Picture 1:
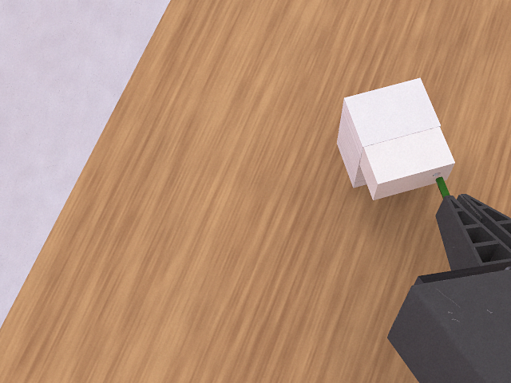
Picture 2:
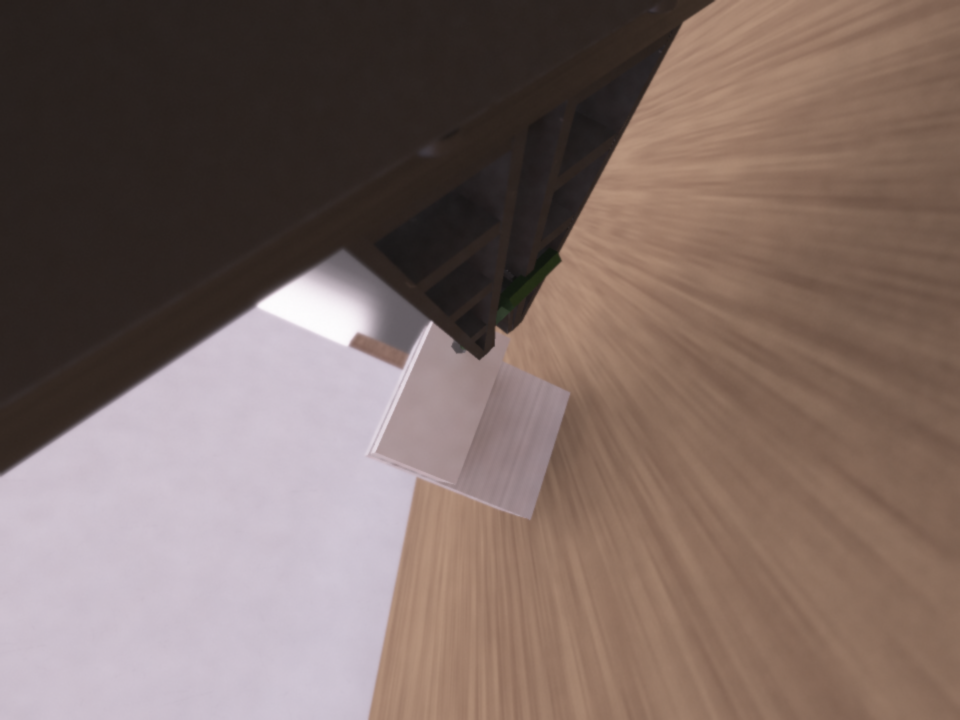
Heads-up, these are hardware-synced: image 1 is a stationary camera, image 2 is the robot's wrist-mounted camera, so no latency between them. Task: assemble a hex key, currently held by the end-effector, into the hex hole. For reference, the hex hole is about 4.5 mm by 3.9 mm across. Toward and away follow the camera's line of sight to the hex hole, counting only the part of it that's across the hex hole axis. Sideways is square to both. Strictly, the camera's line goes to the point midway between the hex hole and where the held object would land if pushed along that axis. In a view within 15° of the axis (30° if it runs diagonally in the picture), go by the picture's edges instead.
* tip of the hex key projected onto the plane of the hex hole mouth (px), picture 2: (464, 345)
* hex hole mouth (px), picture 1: (436, 174)
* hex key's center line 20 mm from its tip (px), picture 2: (489, 319)
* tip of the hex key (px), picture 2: (466, 343)
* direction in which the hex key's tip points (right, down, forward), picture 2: [-0.27, 0.21, 0.94]
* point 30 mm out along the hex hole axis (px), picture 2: (497, 307)
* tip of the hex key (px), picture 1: (438, 178)
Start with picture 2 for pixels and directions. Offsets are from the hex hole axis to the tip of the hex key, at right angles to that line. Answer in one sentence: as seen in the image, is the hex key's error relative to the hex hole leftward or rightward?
Its error is rightward.
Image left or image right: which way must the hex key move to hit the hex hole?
Image left
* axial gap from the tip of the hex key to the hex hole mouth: 2.0 mm
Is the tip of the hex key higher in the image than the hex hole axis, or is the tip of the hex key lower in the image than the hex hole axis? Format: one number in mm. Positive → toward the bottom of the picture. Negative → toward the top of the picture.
-0.2
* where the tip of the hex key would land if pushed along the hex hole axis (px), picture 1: (437, 174)
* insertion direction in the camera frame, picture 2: [-0.28, 0.21, 0.94]
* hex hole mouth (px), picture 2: (459, 345)
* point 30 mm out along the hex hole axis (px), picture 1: (459, 229)
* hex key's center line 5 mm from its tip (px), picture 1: (442, 187)
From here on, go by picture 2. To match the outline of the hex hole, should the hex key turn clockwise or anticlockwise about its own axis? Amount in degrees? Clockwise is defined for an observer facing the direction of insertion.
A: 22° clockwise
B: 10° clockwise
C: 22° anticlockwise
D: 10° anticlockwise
C
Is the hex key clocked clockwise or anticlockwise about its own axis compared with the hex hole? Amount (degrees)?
clockwise, 22°
